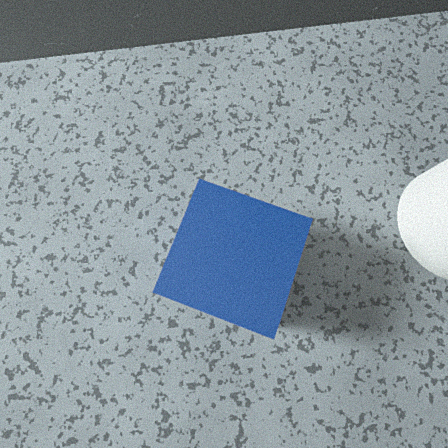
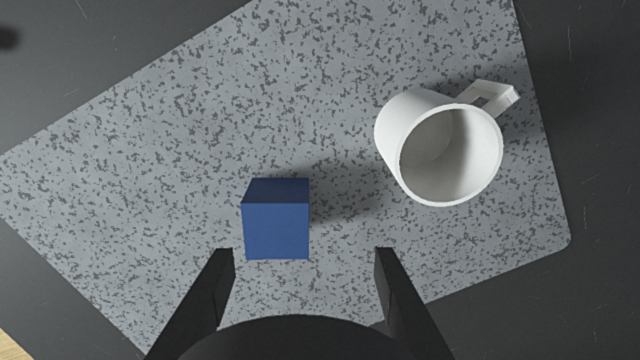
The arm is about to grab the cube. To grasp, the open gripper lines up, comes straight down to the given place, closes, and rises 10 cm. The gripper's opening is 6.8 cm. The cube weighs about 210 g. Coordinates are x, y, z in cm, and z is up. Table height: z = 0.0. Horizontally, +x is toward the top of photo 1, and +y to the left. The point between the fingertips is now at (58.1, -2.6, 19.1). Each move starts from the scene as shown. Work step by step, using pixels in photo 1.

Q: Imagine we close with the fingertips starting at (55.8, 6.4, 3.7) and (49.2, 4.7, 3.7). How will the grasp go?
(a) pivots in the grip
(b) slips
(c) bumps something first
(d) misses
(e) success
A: Open fingertips: (166, 213) and (194, 331)
Their height above the table: 3.7 cm
Way in: clear.
The fingers overlap it by 2.4 cm from their tips.
They meet a corner or a slope.
That's too steep for friction to hold.
Answer: b

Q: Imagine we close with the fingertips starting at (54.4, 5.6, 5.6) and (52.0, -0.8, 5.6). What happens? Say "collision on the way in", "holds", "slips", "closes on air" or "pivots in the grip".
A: Open fingertips: (173, 230) and (300, 276)
Their height above the table: 5.6 cm
Way in: clear.
The fingers overlap it by 0.5 cm from their tips.
Width at the pads: 6.0 cm
Once gripped, the pads press on it head-on.
Weight: about 210 g
Center of mass: (232, 260), 0.2 cm horizontally from the middle of where it's gripped
The pads can hold that.
Answer: holds

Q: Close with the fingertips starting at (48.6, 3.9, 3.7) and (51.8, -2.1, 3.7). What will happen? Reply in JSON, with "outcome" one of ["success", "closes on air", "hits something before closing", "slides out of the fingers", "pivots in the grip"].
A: Open fingertips: (207, 342) and (315, 282)
Their height above the table: 3.7 cm
Way in: clear.
The fingers overlap it by 2.4 cm from their tips.
They meet a corner or a slope.
That's too steep for friction to hold.
Answer: {"outcome": "slides out of the fingers"}

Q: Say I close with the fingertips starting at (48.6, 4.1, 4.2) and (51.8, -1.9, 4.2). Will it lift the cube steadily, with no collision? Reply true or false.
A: Open fingertips: (204, 344) and (316, 282)
Their height above the table: 4.2 cm
Way in: clear.
The fingers overlap it by 1.9 cm from their tips.
They meet a corner or a slope.
That's too steep for friction to hold.
Answer: false
